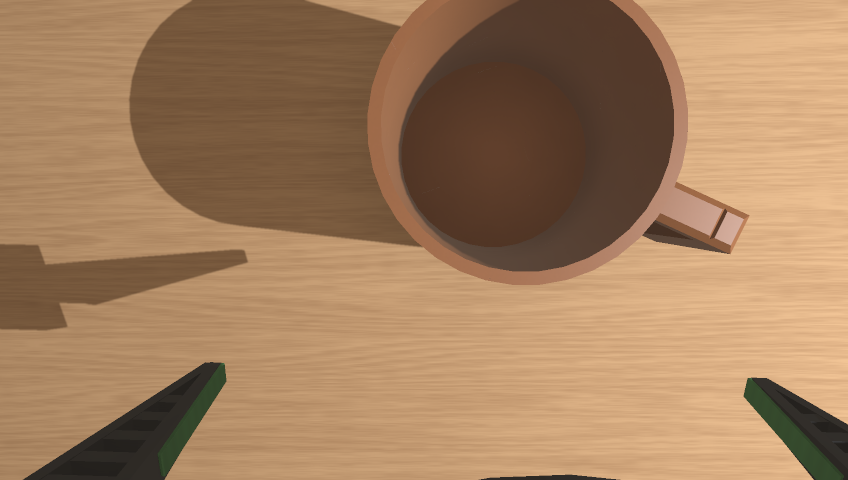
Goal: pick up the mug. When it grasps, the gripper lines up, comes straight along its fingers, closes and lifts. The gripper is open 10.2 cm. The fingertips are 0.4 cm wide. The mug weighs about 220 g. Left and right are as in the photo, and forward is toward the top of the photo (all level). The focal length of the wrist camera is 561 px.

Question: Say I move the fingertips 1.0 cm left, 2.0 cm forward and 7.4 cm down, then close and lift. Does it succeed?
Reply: No.

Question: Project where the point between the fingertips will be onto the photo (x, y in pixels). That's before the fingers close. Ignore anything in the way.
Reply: (432, 249)
